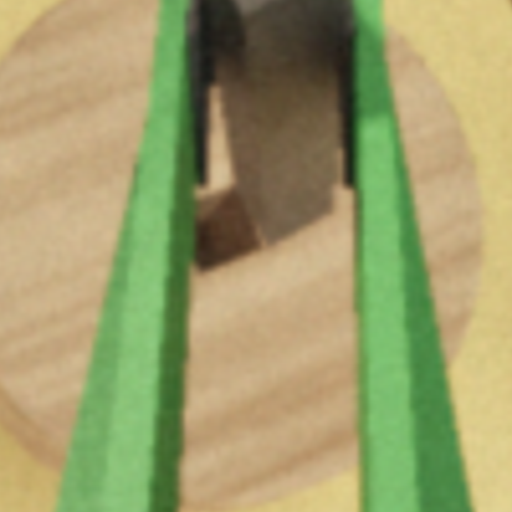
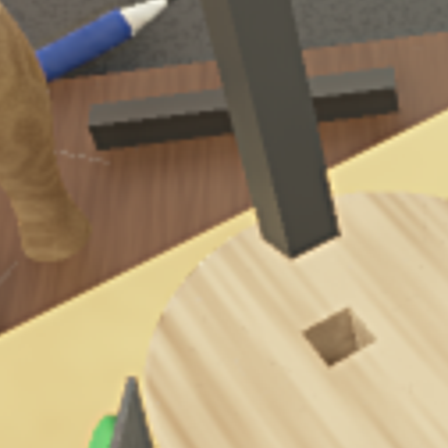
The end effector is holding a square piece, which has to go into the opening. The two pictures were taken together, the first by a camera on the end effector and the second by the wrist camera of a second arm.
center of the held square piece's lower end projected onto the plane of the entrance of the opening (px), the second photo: (328, 350)
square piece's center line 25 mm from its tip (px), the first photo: (280, 145)
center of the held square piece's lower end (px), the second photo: (301, 237)
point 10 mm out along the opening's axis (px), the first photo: (232, 212)
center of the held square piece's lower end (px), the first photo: (283, 197)
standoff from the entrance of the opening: 28.1 mm
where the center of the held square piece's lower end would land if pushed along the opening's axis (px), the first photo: (236, 245)
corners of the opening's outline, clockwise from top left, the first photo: (171, 207), (236, 181), (264, 249), (198, 276)
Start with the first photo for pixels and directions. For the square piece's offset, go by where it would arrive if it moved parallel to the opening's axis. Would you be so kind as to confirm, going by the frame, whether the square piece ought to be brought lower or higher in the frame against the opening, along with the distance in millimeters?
Higher, 2.2 mm
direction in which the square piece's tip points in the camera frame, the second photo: [0.13, 0.82, 0.56]
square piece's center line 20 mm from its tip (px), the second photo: (274, 123)
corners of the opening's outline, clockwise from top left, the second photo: (300, 332), (348, 305), (378, 340), (328, 368)
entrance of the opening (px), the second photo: (339, 336)
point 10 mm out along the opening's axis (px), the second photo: (330, 298)
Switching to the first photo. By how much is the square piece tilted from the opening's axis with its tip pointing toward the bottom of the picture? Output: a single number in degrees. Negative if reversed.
-0.9
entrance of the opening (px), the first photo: (217, 228)
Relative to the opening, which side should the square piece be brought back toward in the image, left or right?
Left
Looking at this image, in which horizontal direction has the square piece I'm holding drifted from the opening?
To the right.
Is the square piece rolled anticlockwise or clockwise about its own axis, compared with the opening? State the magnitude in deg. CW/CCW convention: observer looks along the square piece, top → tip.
4.6 degrees anticlockwise
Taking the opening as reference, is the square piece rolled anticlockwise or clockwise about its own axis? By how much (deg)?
4.6 degrees anticlockwise
